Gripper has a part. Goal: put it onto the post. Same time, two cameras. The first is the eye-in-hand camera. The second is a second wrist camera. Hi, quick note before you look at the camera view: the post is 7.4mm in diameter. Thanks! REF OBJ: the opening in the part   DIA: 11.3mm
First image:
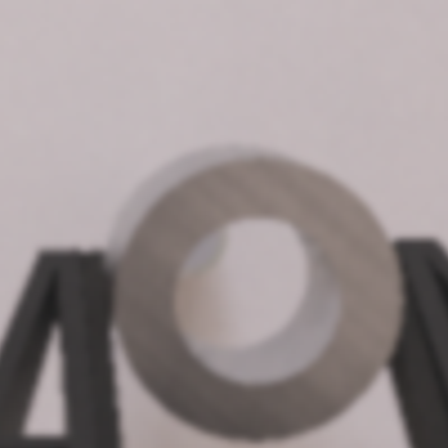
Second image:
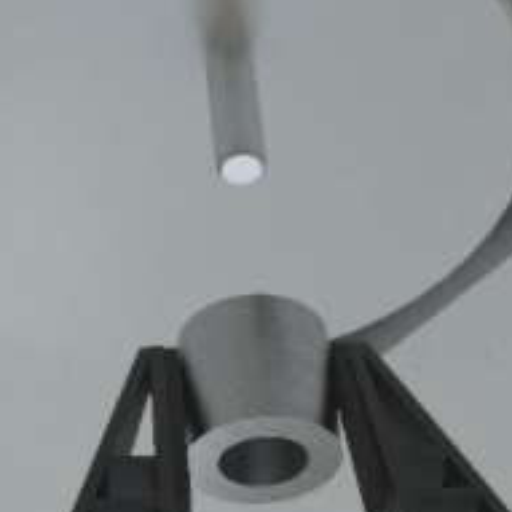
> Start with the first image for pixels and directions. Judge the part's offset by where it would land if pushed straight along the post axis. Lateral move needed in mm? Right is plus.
-1.1 mm

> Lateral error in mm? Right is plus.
1.1 mm
